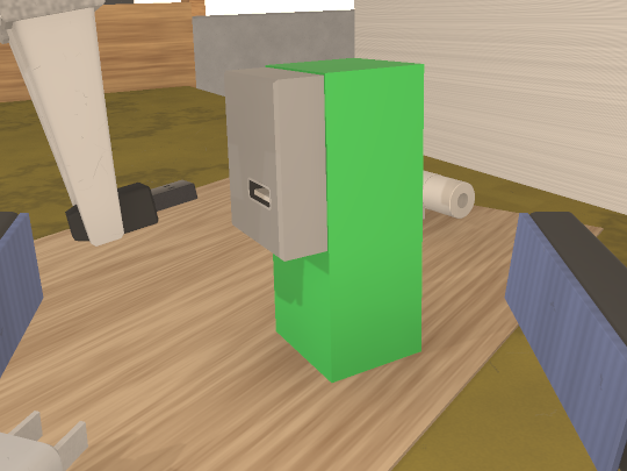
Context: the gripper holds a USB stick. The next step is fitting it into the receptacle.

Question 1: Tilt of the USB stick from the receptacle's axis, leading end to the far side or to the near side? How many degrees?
near side, 4.5 degrees
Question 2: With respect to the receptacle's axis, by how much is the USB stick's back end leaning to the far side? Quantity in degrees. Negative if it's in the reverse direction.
4.5
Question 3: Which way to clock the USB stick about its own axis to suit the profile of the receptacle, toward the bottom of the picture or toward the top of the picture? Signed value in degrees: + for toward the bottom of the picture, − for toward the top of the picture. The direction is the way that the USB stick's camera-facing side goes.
9.0
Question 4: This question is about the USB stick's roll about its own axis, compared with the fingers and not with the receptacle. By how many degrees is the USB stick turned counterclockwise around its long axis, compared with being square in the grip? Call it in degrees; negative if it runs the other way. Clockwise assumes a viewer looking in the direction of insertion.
2.4
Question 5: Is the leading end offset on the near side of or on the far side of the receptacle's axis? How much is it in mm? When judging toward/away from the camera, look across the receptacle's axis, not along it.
far side, 14.8 mm
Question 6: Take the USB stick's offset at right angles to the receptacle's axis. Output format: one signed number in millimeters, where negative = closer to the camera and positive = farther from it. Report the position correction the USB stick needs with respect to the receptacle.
-14.8
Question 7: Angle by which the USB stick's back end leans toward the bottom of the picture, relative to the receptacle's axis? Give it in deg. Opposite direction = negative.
7.3
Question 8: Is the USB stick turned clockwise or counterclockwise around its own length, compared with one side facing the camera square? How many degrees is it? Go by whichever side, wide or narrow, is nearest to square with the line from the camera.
clockwise, 9.7 degrees
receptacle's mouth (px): [259, 193]
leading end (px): [190, 188]
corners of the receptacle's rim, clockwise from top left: [248, 179], [269, 189], [270, 208], [249, 196]
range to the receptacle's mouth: 16.9 cm
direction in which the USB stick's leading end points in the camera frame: [0.89, -0.26, 0.38]
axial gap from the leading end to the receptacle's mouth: 14.0 mm
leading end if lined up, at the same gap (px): [210, 202]
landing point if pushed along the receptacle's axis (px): [235, 181]
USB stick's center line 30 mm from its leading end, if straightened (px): [80, 207]
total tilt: 8.6 degrees
